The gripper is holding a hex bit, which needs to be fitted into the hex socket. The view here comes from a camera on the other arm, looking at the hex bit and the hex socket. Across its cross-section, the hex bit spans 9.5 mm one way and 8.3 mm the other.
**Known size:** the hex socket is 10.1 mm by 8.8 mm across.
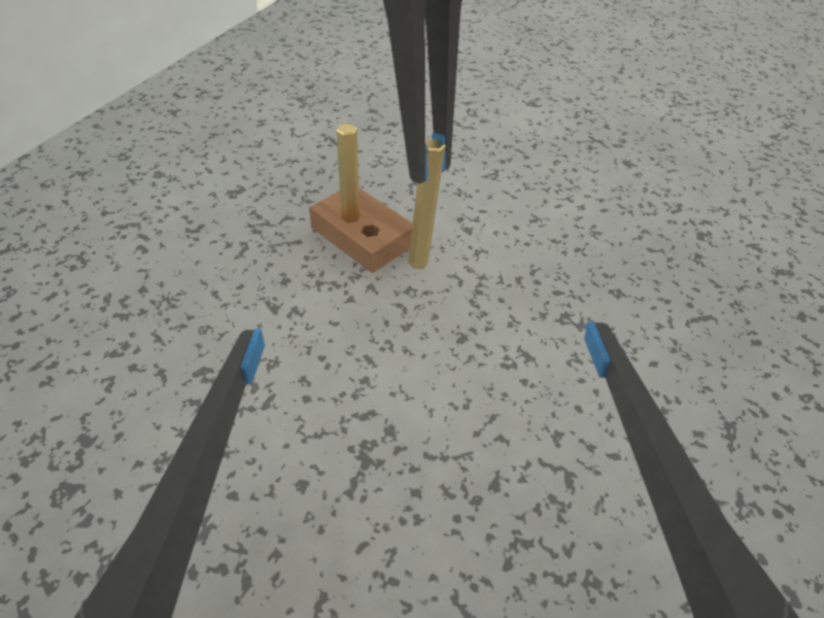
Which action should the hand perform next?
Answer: Tilt the hex bit's back end 2 degrees left and 4 degrees toward the camera, pivoting on its tip. Twist it 15 degrees counterclockwise, as seen from its back end. Shift the hex bit 23.8 mm left and 25.2 mm away from the camera. Then slide it straight in.
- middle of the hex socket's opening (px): (370, 230)
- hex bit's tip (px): (417, 264)
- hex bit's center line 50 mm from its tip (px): (430, 171)
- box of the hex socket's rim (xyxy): [360, 224, 379, 237]
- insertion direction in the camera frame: [-0.05, 0.65, 0.76]
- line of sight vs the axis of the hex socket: 49 degrees
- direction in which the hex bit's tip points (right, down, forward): [-0.09, 0.71, 0.70]
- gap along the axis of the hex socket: 2.3 mm
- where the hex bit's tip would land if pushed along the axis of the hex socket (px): (417, 267)
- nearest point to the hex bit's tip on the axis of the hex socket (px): (370, 227)
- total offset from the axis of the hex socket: 34.7 mm
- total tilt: 5 degrees
